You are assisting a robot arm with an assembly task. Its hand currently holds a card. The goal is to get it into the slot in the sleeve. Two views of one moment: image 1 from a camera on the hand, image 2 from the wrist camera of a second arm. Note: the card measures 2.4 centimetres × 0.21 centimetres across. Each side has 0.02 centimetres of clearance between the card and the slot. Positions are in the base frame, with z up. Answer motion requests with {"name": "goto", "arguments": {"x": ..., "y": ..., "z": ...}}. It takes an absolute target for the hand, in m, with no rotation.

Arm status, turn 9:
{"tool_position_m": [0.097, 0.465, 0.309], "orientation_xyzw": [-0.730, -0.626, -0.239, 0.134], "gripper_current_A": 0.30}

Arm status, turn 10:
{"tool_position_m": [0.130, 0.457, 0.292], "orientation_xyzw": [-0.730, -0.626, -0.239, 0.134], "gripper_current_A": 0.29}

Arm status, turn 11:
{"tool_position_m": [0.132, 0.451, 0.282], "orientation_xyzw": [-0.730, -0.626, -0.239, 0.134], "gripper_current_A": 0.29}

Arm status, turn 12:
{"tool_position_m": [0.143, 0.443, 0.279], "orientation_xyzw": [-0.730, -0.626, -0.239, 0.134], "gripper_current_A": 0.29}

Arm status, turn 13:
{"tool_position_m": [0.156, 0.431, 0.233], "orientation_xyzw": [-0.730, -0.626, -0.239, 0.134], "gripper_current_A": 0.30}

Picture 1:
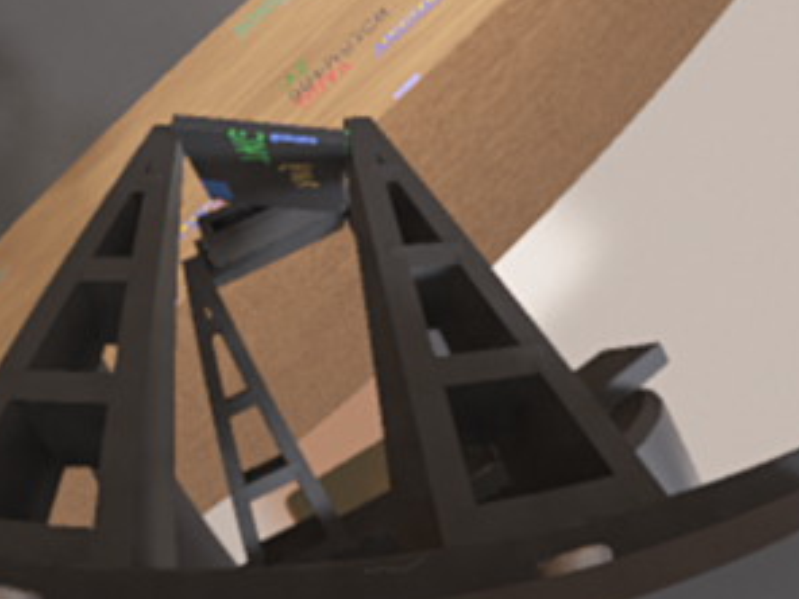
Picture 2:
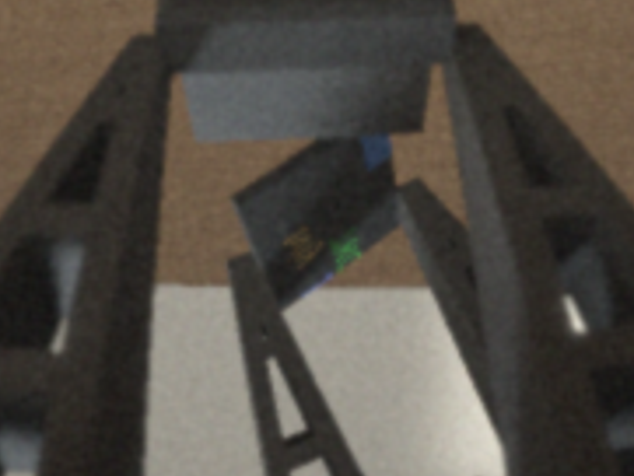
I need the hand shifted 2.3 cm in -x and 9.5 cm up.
{"name": "goto", "arguments": {"x": 0.133, "y": 0.431, "z": 0.328}}

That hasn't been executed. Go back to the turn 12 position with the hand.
{"name": "goto", "arguments": {"x": 0.143, "y": 0.443, "z": 0.279}}
